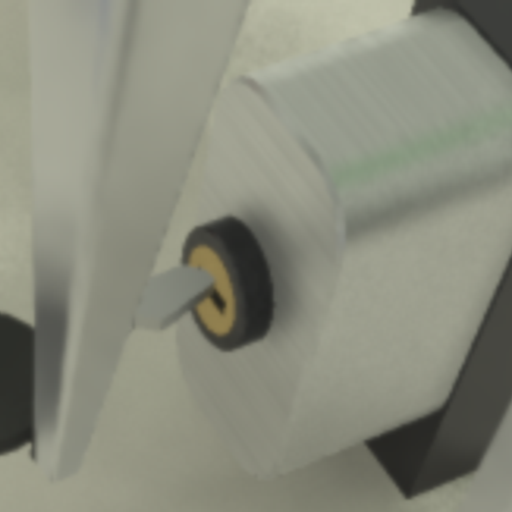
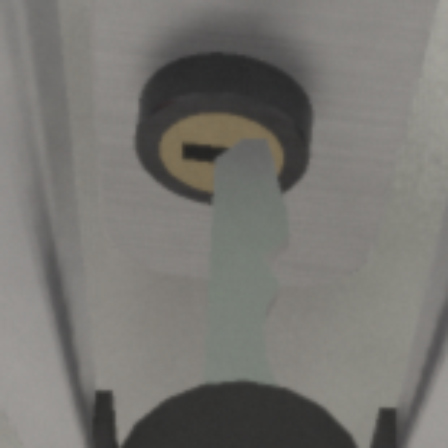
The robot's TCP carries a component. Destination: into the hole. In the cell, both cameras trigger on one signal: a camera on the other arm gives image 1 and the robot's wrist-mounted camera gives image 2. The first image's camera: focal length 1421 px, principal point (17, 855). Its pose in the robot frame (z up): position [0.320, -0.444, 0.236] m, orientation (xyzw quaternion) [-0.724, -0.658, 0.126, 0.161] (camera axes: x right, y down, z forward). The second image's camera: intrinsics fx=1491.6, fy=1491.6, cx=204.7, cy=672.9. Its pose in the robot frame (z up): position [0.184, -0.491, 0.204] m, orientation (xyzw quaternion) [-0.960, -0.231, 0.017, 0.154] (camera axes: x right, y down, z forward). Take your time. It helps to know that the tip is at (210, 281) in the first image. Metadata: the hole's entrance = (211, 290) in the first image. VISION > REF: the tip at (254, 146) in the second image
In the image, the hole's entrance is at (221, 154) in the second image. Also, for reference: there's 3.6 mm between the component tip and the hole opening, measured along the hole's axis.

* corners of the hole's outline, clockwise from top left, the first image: (198, 264), (226, 302), (223, 317), (196, 279)
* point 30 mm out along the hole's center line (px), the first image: (54, 349)
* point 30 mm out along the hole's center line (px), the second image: (197, 379)
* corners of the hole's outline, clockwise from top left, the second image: (182, 141), (262, 150), (260, 167), (181, 159)
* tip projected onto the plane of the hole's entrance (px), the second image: (257, 119)
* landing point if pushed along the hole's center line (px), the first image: (229, 274)
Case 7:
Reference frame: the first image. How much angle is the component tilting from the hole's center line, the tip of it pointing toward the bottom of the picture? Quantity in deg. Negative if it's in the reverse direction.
-2
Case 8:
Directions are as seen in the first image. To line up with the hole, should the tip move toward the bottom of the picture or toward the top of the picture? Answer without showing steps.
down
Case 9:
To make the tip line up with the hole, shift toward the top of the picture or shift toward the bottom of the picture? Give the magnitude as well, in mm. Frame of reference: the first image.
down, 1 mm
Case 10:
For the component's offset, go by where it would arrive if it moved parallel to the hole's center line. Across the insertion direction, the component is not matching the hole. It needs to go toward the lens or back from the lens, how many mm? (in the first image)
Back from the lens, 8 mm.
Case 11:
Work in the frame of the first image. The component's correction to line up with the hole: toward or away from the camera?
Away
